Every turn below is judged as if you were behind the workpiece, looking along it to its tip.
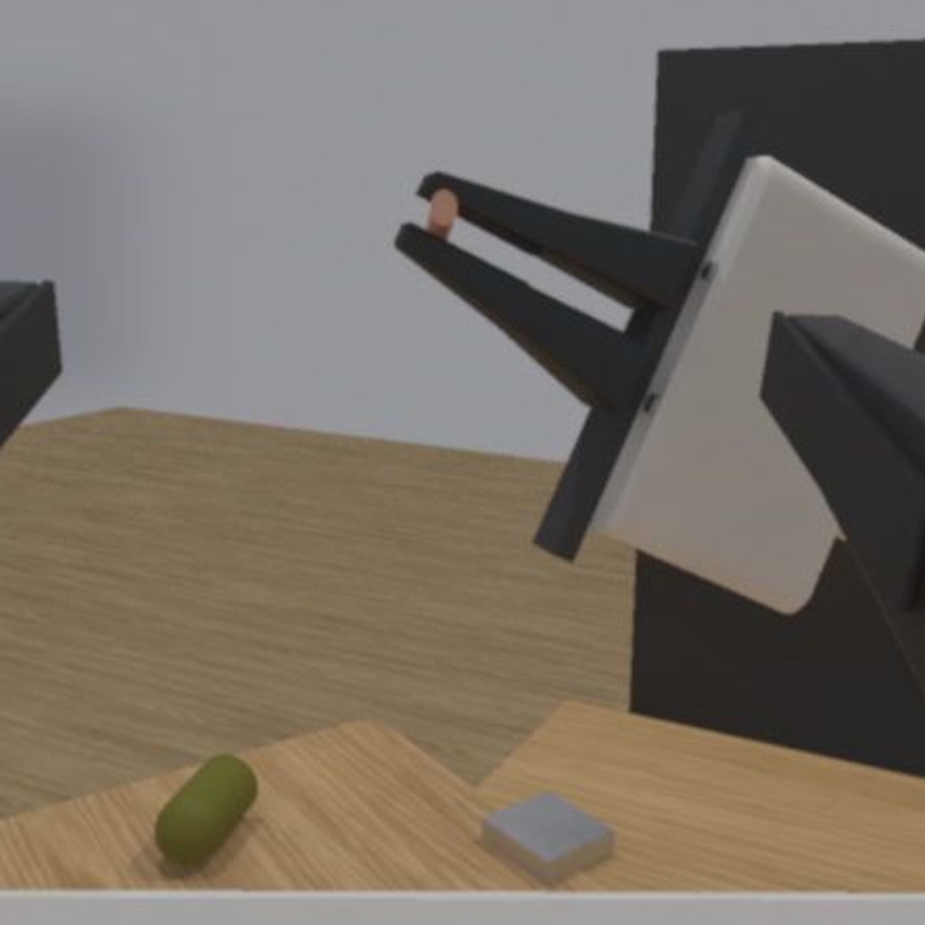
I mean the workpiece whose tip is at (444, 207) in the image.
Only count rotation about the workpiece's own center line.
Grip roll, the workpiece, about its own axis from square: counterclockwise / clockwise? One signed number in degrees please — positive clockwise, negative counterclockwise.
+25
